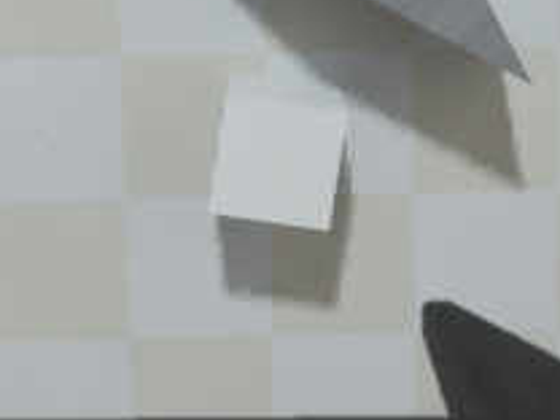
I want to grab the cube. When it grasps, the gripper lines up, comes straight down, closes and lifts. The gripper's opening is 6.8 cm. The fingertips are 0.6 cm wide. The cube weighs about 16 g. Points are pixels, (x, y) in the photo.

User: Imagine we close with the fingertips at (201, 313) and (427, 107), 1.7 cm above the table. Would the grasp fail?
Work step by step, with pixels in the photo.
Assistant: Way in: clear.
The fingers overlap it by 0.9 cm from their tips.
They meet a corner or a slope.
That's too steep for friction to hold.
Answer: Yes
